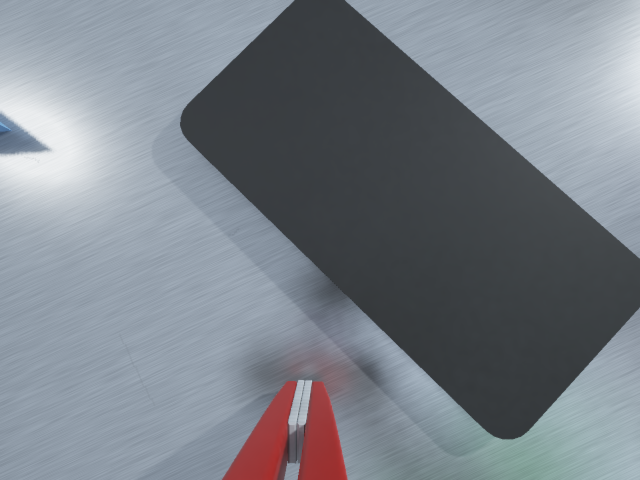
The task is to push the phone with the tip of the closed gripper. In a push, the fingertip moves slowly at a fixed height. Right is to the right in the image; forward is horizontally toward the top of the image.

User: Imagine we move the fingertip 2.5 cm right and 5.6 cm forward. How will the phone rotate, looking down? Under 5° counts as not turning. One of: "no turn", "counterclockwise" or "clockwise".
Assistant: no turn

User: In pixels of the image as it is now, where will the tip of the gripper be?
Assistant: [376, 234]

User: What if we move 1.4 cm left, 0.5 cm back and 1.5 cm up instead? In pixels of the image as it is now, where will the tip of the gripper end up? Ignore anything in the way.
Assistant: [256, 422]
